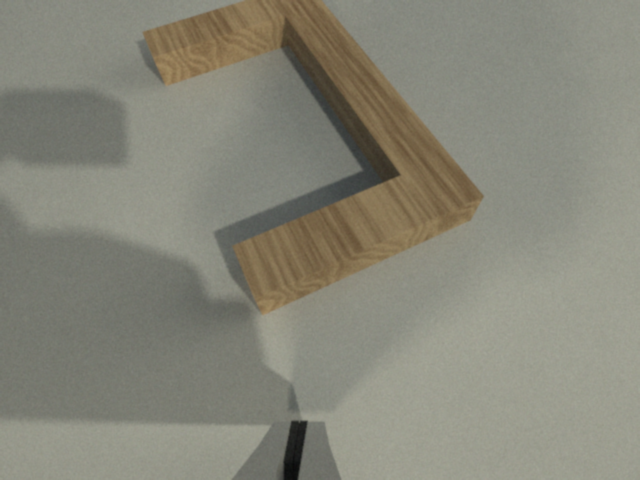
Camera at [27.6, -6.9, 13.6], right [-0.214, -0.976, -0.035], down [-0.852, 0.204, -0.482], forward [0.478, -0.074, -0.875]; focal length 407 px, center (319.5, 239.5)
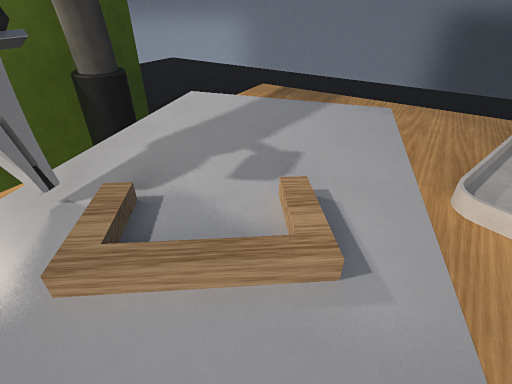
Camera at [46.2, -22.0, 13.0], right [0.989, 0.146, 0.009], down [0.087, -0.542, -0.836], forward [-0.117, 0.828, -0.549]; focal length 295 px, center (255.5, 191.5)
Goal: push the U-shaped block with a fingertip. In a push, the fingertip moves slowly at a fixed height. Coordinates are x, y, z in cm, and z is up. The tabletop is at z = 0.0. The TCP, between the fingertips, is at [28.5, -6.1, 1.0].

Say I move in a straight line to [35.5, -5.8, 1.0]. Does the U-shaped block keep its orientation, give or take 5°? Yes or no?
No
